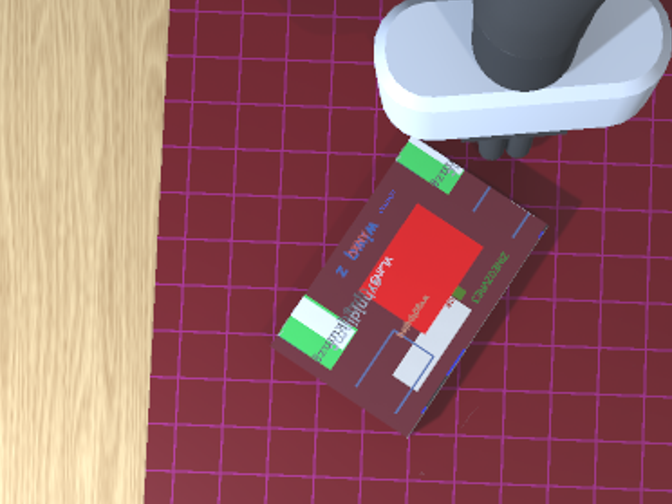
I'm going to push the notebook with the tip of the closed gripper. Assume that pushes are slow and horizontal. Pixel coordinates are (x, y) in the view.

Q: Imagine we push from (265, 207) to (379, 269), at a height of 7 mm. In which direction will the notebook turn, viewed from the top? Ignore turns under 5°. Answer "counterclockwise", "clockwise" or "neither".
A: neither
